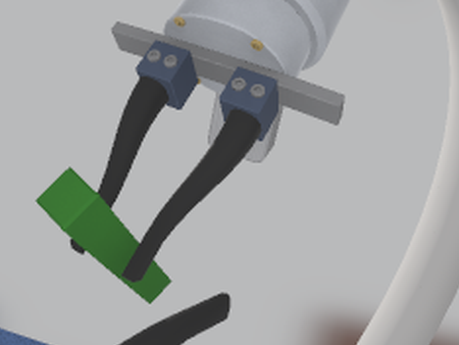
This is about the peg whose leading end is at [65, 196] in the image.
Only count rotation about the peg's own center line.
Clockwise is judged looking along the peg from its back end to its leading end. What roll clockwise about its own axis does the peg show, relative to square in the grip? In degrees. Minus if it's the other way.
-15

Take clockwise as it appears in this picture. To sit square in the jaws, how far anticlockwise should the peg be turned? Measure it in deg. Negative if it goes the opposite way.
15
